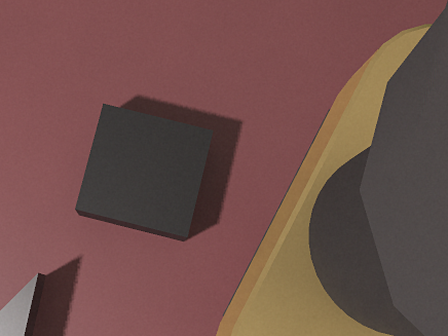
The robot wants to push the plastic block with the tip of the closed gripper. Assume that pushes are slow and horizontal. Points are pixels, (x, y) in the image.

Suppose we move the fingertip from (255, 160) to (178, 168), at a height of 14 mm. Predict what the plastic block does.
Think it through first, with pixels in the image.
In the image, it goes mostly left.
The center of mass is at (144, 174).
The push's line passes through the center of mass.
Pushing left, through the center of mass, slides it with almost no turn.
Answer: It slides along with almost no turn.
